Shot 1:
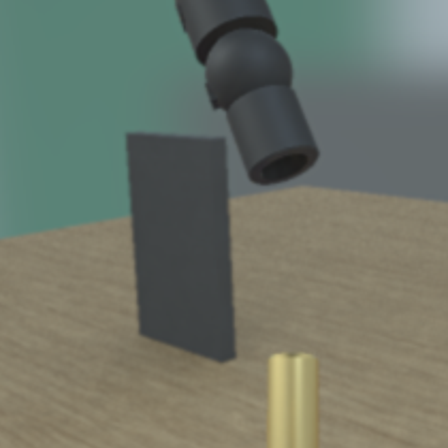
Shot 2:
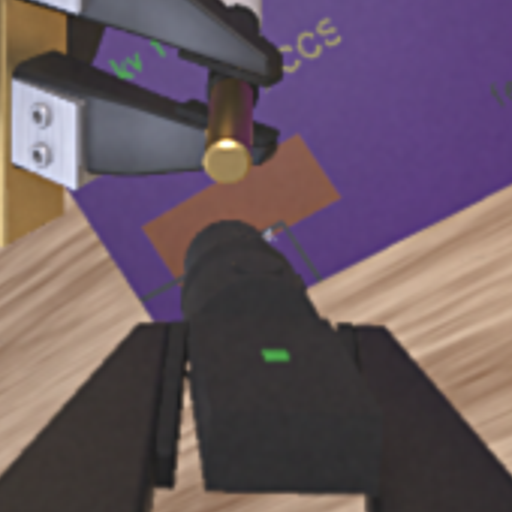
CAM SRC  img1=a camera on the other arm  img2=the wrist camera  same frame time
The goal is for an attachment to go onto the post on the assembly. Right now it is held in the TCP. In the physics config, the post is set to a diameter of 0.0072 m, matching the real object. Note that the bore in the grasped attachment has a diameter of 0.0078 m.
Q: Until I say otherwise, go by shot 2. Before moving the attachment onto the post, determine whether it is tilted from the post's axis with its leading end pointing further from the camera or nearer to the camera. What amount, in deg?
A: 20° further
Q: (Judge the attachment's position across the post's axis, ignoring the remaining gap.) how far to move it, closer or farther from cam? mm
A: farther, 1 mm
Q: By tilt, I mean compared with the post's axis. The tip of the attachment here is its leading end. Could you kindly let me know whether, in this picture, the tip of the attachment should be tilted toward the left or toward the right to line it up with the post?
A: The tip should be tilted toward the right.
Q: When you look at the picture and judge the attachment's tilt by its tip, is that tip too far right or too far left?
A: The tip is too far left.
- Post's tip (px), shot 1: (293, 355)
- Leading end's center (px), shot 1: (284, 167)
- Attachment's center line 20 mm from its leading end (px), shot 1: (242, 58)
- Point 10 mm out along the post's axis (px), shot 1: (293, 286)
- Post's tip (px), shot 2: (227, 164)
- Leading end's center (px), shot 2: (228, 263)
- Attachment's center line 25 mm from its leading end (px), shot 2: (248, 319)
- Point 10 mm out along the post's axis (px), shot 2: (225, 198)
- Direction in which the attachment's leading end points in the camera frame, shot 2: [-0.12, -0.01, 0.99]
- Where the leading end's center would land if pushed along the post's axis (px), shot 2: (235, 156)
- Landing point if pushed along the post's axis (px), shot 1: (283, 356)
